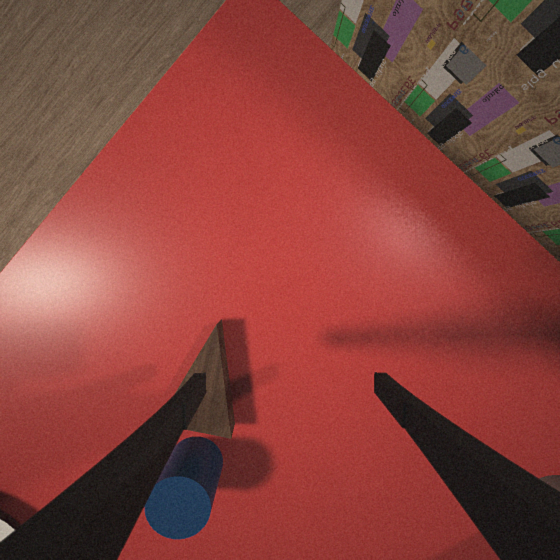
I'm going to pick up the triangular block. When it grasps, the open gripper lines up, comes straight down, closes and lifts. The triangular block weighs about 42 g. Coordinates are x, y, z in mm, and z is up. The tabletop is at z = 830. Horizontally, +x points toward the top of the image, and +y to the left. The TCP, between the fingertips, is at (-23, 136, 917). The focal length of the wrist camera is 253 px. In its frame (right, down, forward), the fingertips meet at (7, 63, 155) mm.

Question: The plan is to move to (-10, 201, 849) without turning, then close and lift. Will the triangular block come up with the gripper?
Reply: Yes.

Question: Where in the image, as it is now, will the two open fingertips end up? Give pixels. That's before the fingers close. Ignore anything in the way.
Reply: (152, 333) and (270, 333)

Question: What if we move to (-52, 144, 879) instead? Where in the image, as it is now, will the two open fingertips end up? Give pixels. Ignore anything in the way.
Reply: (209, 397) and (342, 396)

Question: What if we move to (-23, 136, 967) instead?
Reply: (173, 438) and (420, 436)

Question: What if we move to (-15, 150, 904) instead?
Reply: (190, 362) and (346, 361)

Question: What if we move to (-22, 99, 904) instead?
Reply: (266, 372) and (420, 371)

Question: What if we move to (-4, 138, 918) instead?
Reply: (201, 353) and (371, 352)

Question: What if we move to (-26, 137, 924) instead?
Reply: (201, 393) and (377, 392)

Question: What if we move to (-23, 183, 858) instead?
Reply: (169, 350) and (291, 350)

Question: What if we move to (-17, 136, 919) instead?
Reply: (205, 374) and (375, 374)
